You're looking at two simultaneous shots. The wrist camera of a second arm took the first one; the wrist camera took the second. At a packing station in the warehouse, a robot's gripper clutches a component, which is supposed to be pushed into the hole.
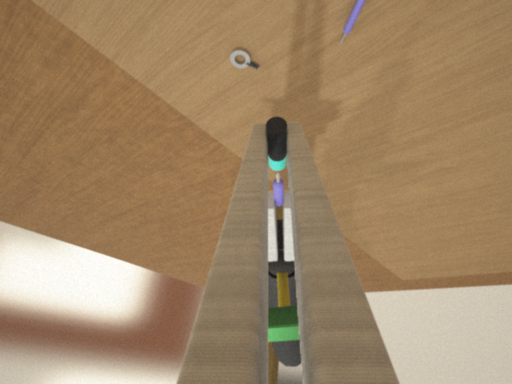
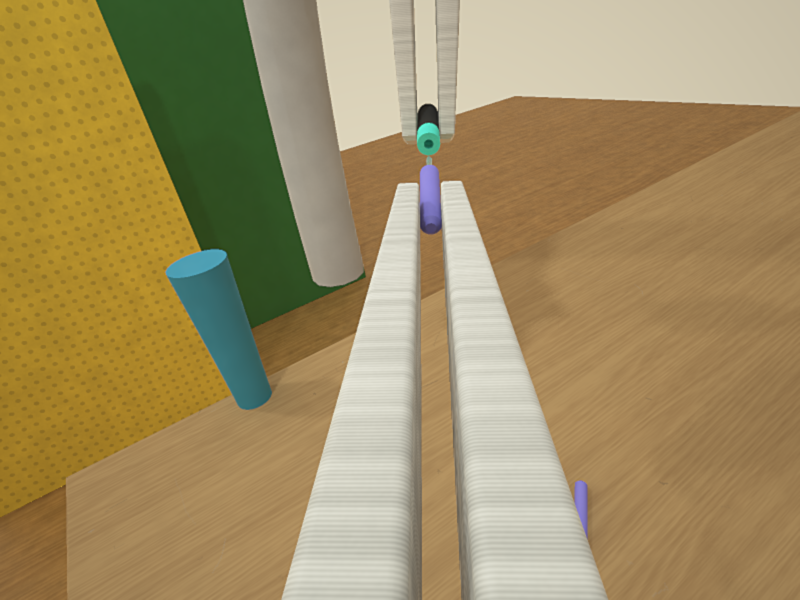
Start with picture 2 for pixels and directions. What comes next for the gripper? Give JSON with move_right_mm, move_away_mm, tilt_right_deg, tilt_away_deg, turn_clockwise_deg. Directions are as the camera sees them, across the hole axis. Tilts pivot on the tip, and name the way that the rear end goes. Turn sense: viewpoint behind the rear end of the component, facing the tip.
{"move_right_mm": 0.0, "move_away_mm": 0.0, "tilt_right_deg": 0, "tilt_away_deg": 0, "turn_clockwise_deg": 0}
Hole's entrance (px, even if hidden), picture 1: (277, 162)
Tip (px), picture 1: (278, 172)
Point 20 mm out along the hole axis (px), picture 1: (278, 178)
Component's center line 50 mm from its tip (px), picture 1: (279, 201)
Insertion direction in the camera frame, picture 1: [-0.08, -0.37, -0.92]
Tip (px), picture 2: (429, 156)
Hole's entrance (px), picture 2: (428, 144)
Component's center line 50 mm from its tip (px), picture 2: (430, 224)
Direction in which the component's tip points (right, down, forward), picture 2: [0.03, -0.65, 0.76]
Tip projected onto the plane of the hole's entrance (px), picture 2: (428, 144)
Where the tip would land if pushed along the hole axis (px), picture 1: (277, 162)
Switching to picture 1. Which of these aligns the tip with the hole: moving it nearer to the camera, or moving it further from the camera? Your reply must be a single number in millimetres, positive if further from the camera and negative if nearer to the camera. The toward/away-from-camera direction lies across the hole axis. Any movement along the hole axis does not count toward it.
0
